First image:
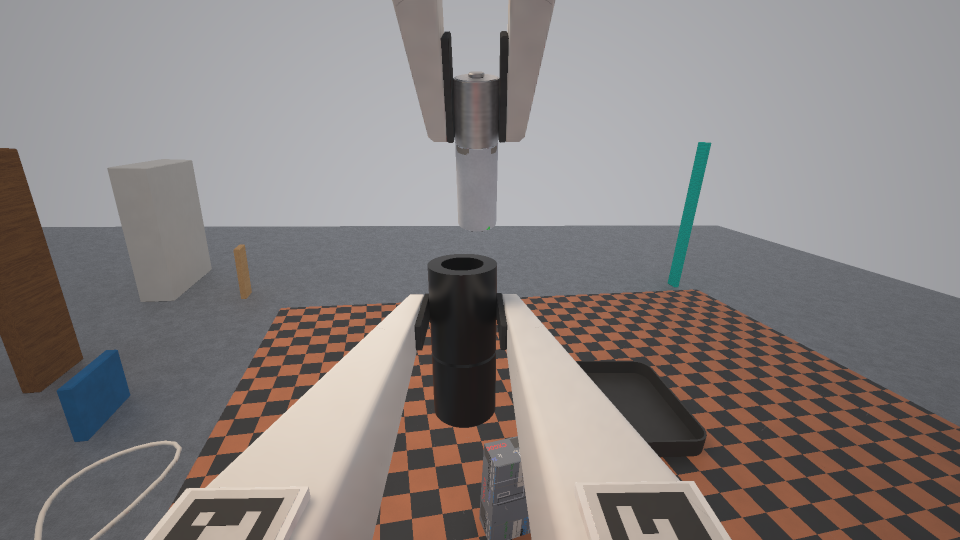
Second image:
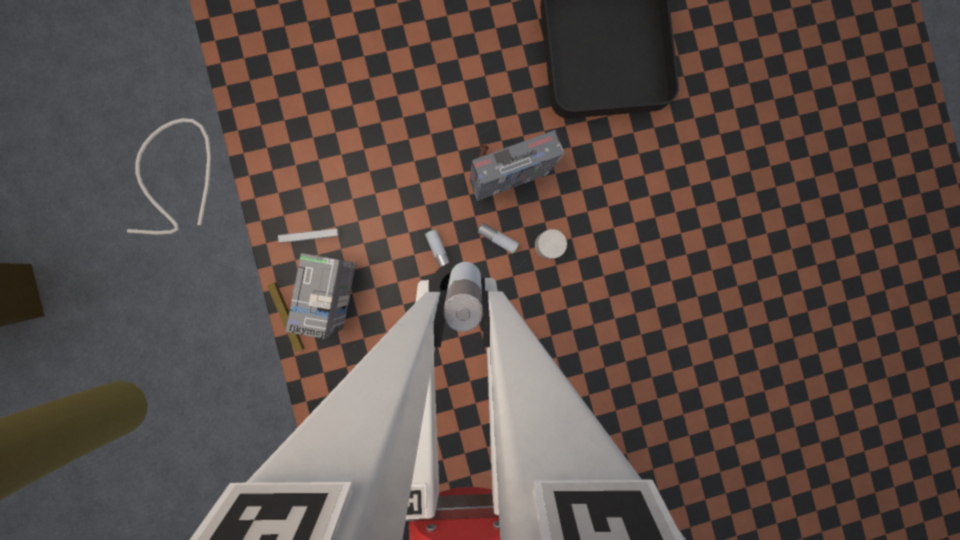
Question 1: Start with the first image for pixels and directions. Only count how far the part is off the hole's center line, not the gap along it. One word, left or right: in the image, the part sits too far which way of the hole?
right
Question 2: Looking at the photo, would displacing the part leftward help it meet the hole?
Yes
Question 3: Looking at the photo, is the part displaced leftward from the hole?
No
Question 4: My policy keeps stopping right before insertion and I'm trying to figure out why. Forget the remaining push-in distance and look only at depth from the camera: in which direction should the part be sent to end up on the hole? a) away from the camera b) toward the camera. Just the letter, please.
b
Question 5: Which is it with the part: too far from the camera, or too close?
Too far from the camera, 5.2 mm.
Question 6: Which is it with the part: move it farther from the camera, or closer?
Move it closer to the camera, 5.2 mm.
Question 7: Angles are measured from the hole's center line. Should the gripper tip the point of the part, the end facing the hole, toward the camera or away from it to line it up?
Toward the camera
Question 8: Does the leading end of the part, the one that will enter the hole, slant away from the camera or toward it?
away
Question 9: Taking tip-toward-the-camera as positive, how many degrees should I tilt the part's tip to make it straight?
15.9 degrees
